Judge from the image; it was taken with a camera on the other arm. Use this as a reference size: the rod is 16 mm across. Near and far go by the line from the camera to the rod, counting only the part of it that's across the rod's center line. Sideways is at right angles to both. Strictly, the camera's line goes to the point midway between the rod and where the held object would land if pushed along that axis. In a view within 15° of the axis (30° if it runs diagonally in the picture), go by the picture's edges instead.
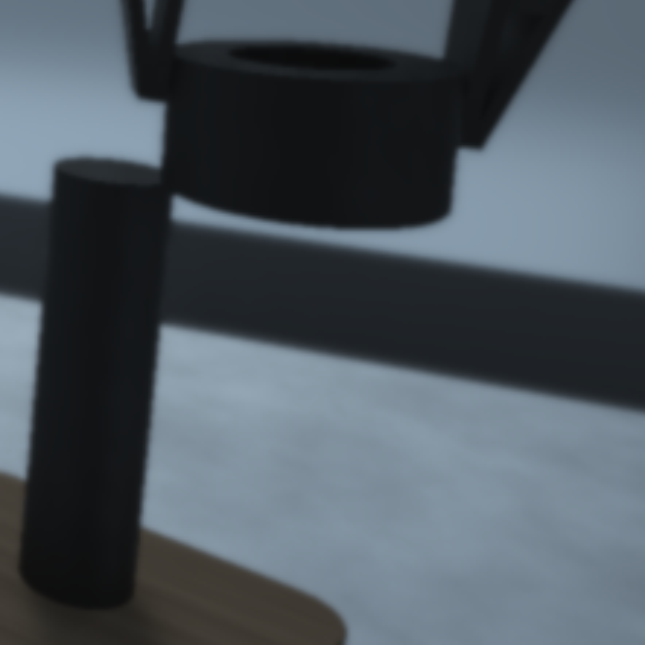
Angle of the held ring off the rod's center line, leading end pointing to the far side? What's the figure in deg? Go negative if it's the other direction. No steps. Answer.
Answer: 1
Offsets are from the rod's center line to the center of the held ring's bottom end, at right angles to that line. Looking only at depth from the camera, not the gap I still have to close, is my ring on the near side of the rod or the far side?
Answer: It's on the near side.
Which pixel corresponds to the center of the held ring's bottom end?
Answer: (299, 193)
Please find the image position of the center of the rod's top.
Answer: (114, 170)
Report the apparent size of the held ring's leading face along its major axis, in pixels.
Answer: 293
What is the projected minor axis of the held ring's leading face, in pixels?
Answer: 61
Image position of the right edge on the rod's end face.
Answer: (176, 178)
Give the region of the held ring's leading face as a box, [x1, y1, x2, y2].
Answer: [160, 162, 451, 231]
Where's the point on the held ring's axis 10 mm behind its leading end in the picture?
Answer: (305, 116)
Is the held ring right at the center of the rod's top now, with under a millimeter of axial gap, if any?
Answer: yes
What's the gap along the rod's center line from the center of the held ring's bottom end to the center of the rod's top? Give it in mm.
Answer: 0.8 mm
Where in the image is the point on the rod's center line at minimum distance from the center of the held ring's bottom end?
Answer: (114, 164)
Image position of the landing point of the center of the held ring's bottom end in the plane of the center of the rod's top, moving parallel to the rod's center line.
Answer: (299, 199)
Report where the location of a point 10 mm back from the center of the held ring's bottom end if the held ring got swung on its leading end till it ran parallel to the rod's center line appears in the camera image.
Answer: (308, 116)
